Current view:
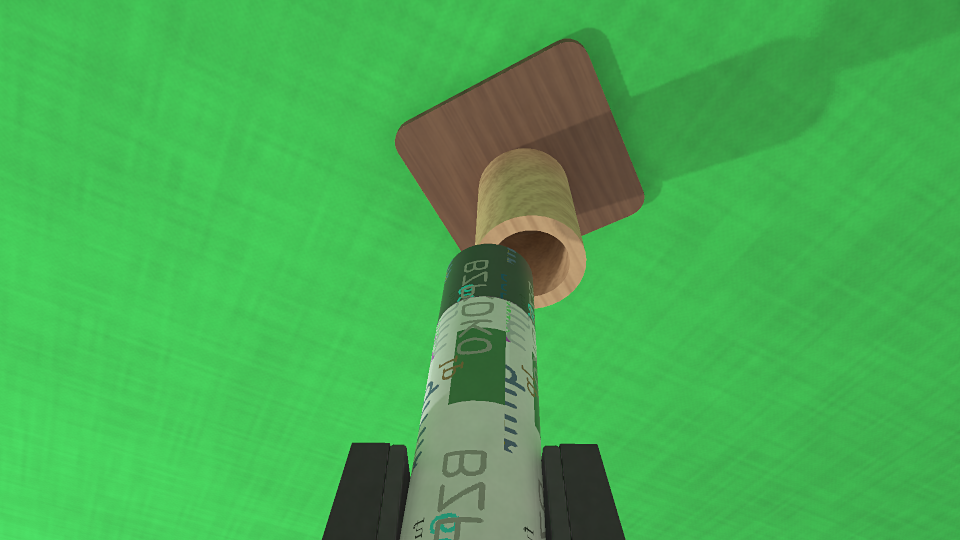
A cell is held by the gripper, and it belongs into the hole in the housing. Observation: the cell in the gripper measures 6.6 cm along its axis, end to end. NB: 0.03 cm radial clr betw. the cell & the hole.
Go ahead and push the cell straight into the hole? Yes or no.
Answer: No. Shift the cell 9 mm right and 6 mm away from the camera. Then push it straight in.
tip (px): (489, 279)
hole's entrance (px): (529, 264)
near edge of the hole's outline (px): (529, 230)
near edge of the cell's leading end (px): (486, 242)
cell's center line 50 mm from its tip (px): (476, 492)
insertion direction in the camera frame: [0.03, -0.56, 0.83]
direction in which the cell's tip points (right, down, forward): [0.05, -0.57, 0.82]
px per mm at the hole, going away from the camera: 3.5
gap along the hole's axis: 14 mm
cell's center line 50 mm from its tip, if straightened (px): (485, 490)
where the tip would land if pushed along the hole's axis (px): (489, 244)
